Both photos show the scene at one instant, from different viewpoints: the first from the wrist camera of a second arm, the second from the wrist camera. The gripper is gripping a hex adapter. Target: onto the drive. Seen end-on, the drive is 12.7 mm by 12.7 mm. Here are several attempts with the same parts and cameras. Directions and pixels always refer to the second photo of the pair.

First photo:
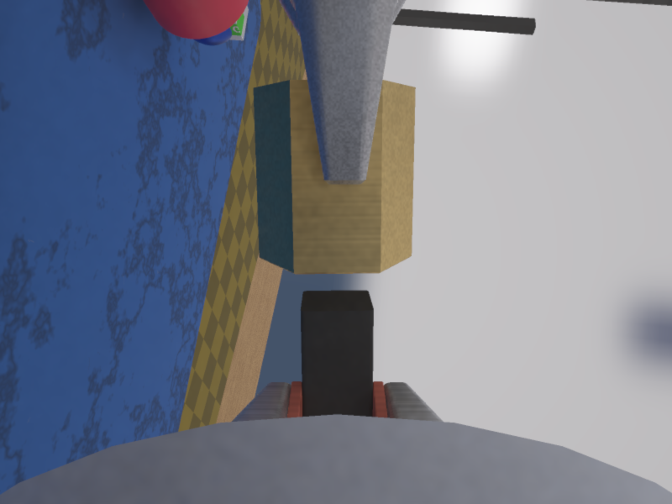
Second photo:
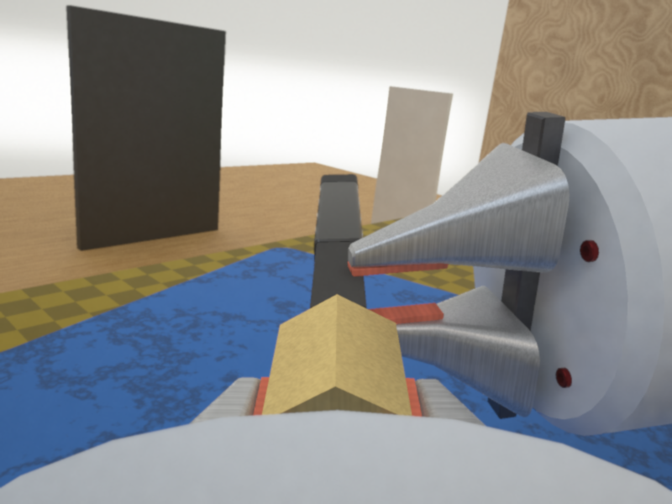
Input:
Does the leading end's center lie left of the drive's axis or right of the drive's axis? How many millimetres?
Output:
0.0 mm

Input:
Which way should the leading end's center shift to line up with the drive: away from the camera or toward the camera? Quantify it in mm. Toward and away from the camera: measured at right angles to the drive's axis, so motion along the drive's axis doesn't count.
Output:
toward, 0.1 mm

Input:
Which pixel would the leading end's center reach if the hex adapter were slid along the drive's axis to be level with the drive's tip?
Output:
(338, 331)

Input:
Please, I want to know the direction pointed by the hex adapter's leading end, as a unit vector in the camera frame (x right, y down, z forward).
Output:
[0.01, -0.40, 0.92]

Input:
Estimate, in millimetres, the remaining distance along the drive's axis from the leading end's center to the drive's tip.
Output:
7.9 mm

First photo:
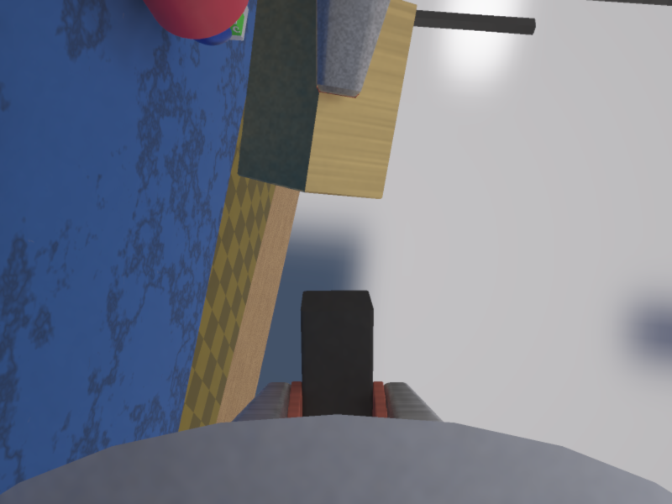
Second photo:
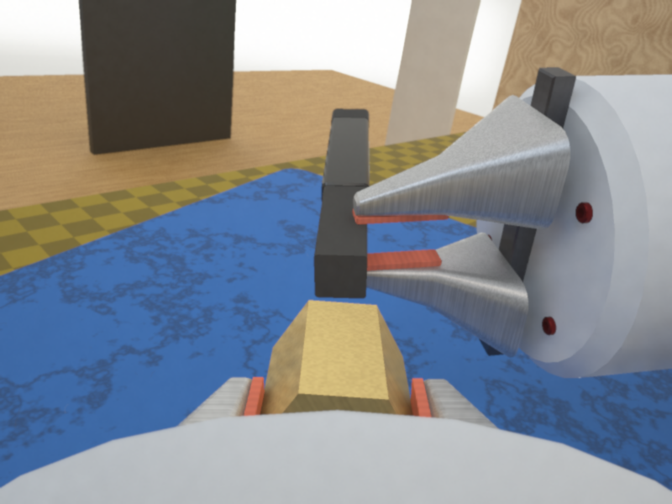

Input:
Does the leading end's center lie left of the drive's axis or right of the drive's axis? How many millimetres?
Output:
right, 0.5 mm

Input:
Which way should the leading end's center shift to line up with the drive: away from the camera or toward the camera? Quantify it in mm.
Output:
toward, 3.9 mm

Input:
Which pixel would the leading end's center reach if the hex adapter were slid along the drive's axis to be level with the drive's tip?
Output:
(341, 290)

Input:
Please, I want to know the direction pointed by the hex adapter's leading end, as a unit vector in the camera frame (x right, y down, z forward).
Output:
[0.00, -0.40, 0.92]

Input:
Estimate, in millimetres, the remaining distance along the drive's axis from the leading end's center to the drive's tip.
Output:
21.4 mm

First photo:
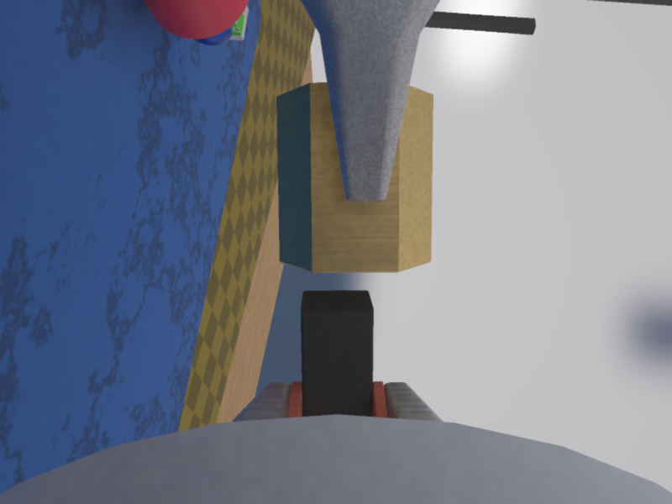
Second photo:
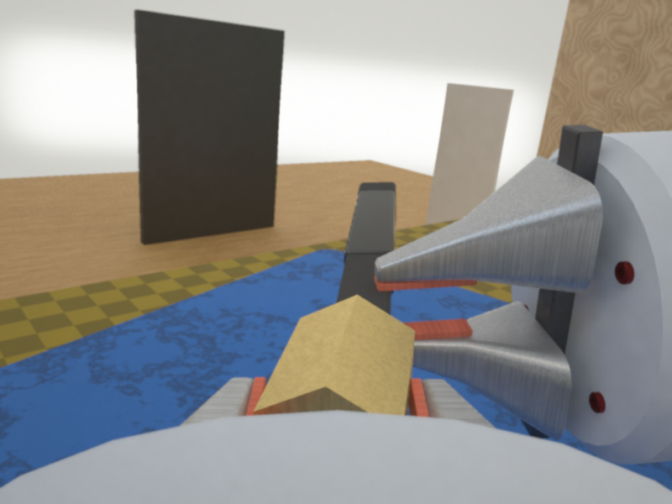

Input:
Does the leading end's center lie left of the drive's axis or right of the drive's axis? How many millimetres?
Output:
left, 0.8 mm

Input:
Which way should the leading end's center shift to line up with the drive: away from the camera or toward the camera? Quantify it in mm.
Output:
away, 3.3 mm

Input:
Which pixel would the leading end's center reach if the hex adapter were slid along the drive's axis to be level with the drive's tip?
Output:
(358, 333)

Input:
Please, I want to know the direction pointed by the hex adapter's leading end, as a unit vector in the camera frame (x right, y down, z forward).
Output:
[0.20, -0.40, 0.90]

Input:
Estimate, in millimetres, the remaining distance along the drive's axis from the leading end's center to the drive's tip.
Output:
6.9 mm

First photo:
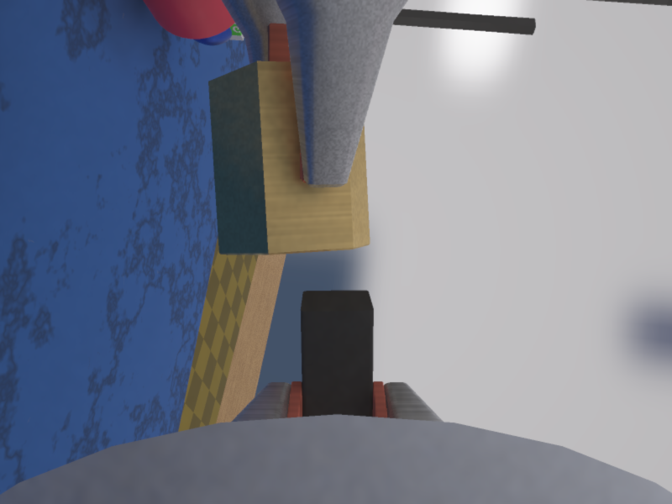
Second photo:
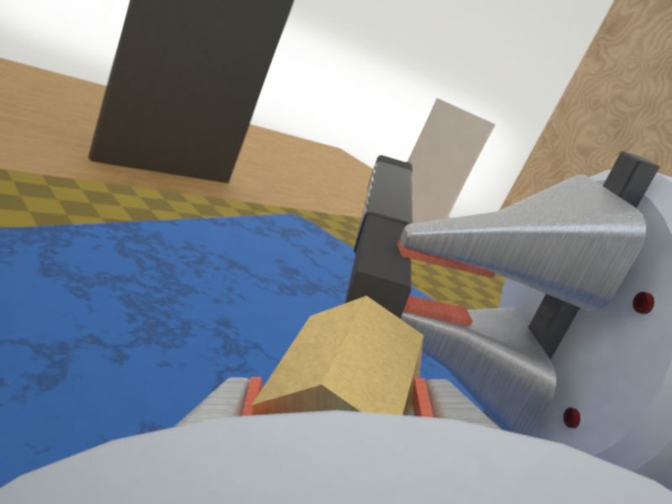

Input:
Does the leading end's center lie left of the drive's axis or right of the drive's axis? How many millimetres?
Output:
left, 1.2 mm

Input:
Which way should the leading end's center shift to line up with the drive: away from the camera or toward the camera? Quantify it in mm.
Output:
toward, 6.8 mm

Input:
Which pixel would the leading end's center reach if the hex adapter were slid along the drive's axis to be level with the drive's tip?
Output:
(367, 328)

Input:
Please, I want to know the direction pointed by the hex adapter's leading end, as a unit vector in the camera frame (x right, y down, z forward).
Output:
[0.28, -0.38, 0.88]

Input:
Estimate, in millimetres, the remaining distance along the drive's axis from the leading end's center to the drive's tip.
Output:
9.5 mm
